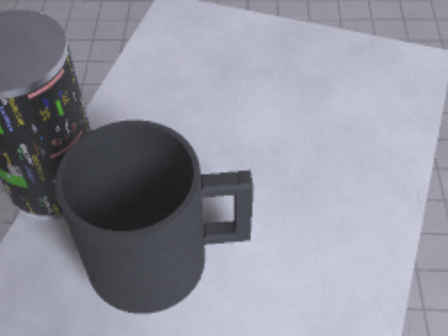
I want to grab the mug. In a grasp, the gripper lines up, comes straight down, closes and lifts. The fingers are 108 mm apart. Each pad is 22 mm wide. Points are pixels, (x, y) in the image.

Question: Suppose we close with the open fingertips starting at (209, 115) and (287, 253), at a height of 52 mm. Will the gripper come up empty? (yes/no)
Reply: no
